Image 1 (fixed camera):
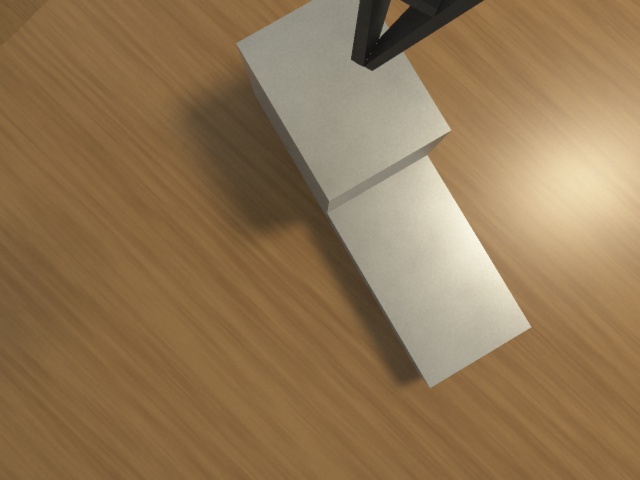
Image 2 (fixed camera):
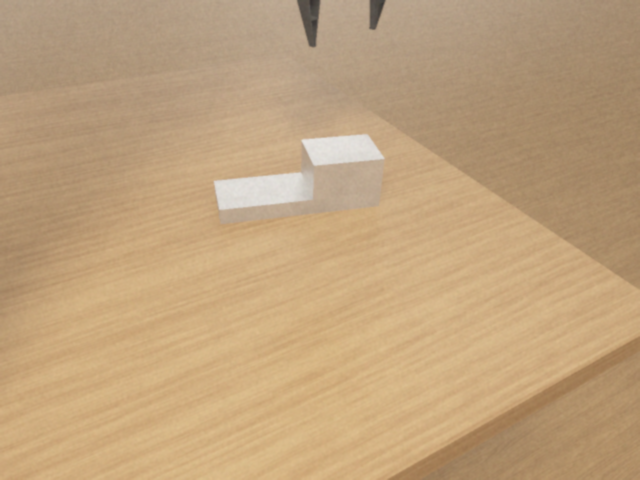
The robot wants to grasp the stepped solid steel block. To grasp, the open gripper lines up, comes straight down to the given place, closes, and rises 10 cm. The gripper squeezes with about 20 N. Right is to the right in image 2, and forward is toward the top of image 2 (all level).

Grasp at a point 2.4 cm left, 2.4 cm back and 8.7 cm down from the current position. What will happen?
The fingers miss it, and close on air.
